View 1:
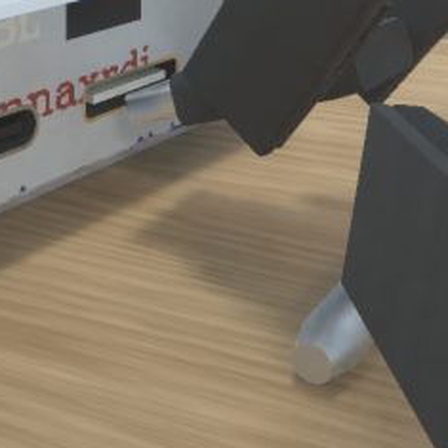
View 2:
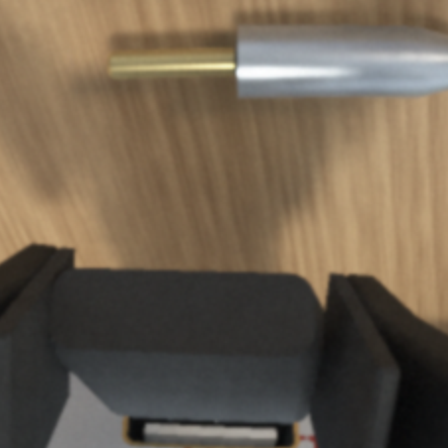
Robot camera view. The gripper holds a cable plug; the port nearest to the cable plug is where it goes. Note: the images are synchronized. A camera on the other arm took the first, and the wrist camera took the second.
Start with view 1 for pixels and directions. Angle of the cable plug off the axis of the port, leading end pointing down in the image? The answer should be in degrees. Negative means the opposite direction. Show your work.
Leading end at [165, 96]
30 mm back along its center line: [297, 69]
If it were straight, that would be at [293, 132]
The difference has a component of 62.0 px up in the image
At about 5.4 px/mm, that's 62.0 / 5.4 = 11.5 mm
Its back end leans asin(11.5 / 30) = 23° that way, so its leading end points down in the image
Answer: 23

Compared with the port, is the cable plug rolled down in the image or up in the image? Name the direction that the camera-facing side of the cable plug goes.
up
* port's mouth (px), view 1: [133, 87]
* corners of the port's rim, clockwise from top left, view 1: [85, 88], [176, 57], [176, 86], [85, 120]
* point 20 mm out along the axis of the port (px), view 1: [211, 109]
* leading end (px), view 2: [214, 402]
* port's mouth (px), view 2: [211, 429]
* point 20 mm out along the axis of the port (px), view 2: [220, 362]
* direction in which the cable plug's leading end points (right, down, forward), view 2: [0.01, 0.41, 0.91]
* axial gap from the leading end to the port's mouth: 8.5 mm
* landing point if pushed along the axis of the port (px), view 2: [211, 429]
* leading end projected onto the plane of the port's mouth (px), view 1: [133, 87]
